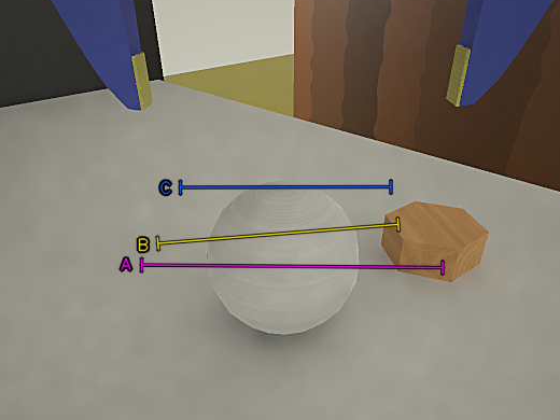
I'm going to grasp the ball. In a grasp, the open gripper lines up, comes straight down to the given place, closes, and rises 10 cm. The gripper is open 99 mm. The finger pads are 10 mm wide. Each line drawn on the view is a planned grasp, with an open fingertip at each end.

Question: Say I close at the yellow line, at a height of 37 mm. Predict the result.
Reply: It's held firmly, and lifts cleanly.
